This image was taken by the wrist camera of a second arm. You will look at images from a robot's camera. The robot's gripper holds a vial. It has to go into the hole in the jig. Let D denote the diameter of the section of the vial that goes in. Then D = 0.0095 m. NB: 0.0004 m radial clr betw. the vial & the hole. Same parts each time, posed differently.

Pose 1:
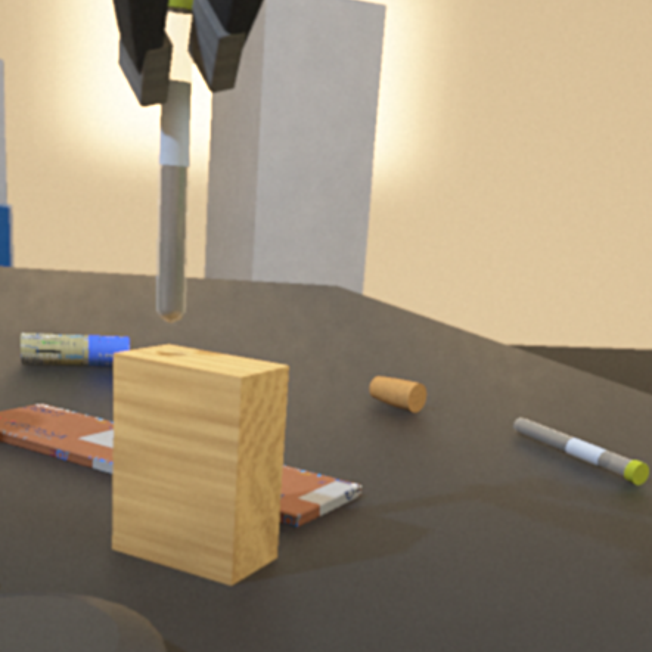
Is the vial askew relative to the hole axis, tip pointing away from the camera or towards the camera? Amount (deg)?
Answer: 0.8° away
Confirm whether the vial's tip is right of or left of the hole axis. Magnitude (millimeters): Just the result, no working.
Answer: 1 mm left
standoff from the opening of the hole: 11 mm

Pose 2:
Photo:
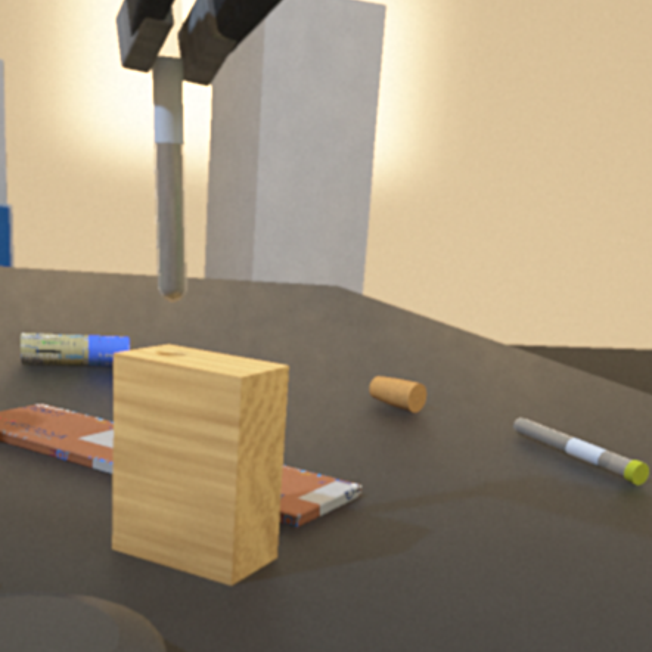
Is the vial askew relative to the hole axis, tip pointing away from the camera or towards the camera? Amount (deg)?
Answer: 0.6° away
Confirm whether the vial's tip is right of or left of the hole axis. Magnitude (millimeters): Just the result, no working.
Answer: 0 mm
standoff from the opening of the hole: 17 mm

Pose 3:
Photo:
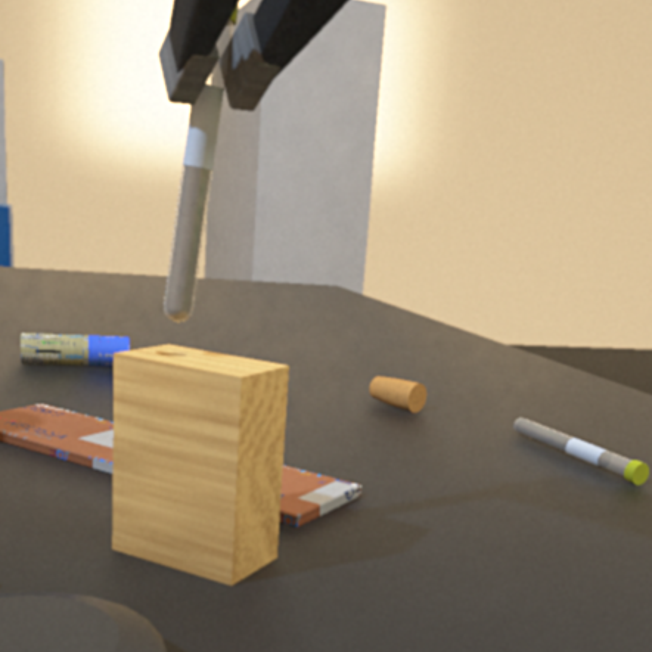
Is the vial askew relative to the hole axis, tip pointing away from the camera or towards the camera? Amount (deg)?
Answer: 2.6° towards
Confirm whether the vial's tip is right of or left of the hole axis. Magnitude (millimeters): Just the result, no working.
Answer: 1 mm right
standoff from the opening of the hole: 11 mm

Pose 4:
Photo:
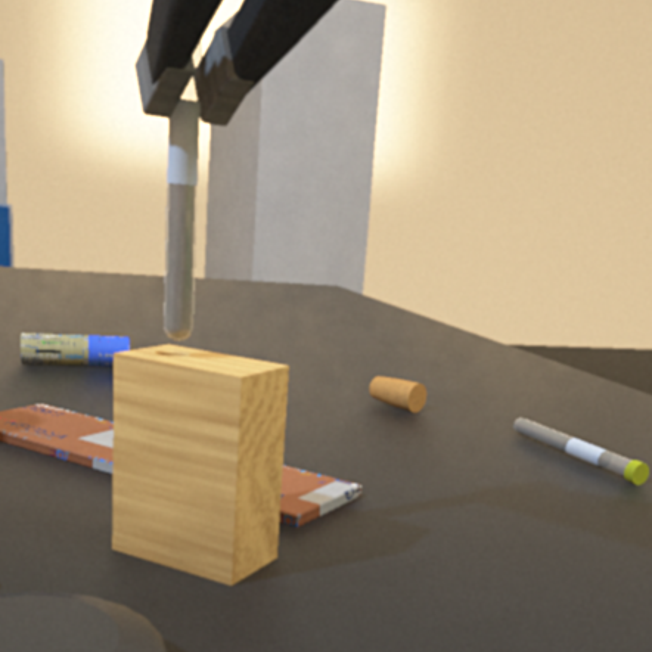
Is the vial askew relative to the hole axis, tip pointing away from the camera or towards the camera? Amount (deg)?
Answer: 0.0°
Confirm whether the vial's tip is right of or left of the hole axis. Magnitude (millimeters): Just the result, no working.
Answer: 2 mm right
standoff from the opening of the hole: 5 mm

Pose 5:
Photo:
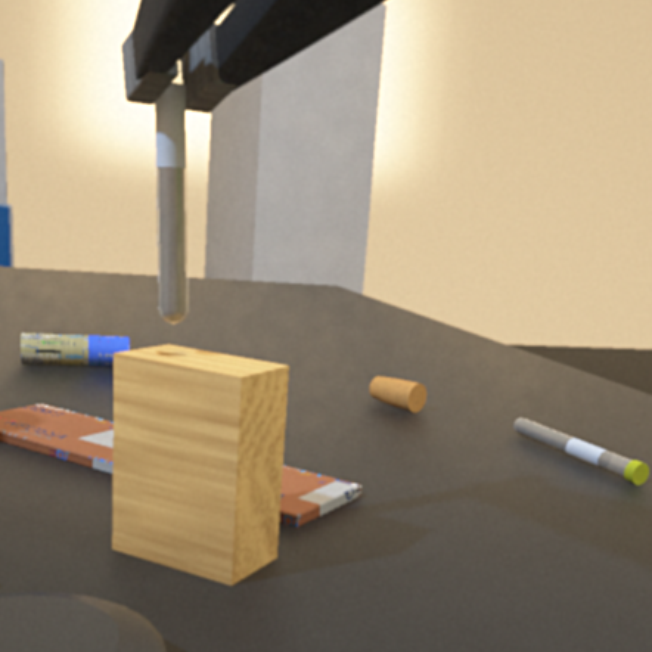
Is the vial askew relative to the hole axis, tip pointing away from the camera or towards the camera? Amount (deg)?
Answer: 0.8° towards
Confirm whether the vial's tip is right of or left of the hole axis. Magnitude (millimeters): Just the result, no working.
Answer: 0 mm
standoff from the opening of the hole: 10 mm

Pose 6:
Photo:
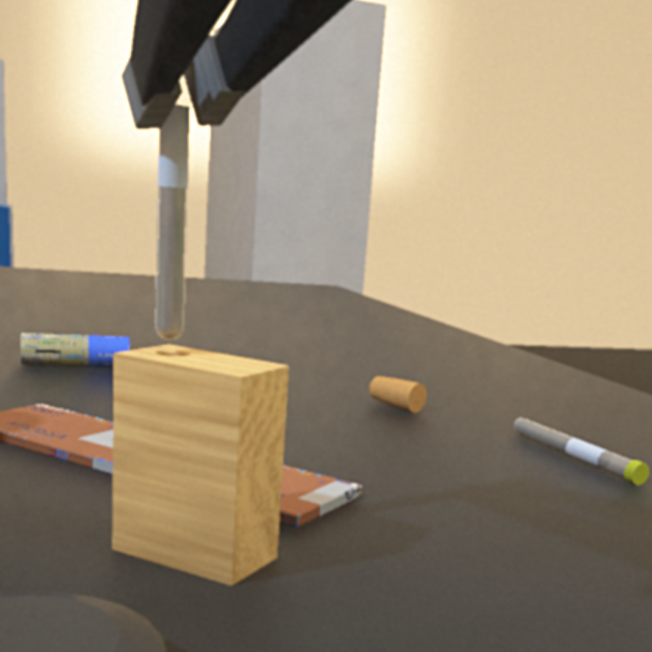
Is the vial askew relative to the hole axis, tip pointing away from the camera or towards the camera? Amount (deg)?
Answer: 0.0°
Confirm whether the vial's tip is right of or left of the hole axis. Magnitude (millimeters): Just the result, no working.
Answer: 1 mm left
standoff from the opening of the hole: 4 mm

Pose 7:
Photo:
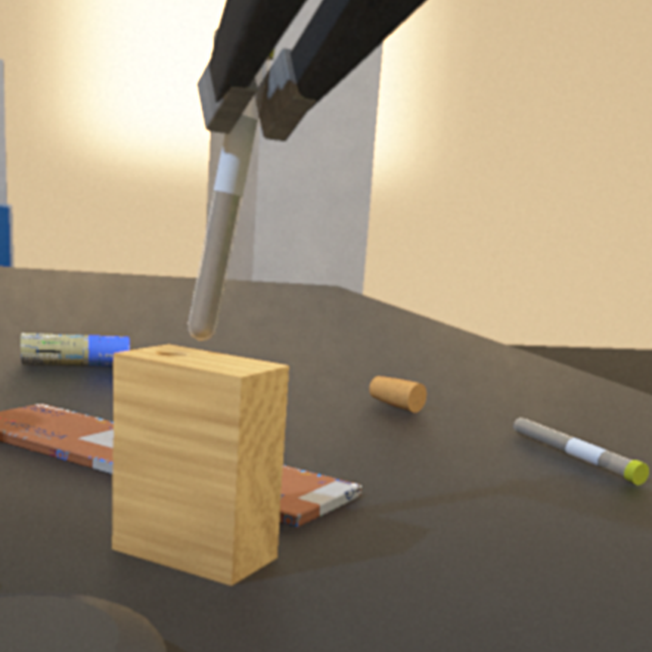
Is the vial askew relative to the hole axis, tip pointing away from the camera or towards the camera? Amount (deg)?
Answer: 3.3° towards
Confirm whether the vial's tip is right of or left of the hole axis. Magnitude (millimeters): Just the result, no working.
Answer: 9 mm right
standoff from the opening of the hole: 4 mm

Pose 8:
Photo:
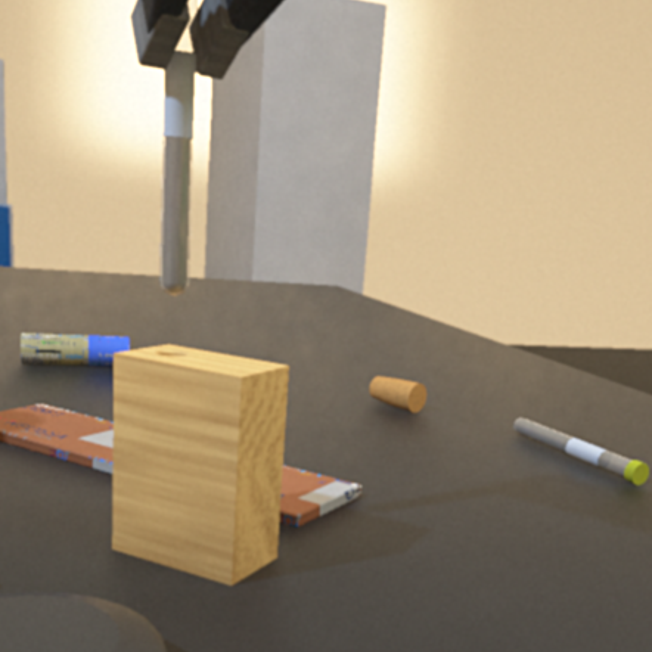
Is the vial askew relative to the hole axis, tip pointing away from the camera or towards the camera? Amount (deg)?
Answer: 0.0°
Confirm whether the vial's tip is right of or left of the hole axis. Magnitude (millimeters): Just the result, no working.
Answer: 0 mm
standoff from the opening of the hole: 19 mm
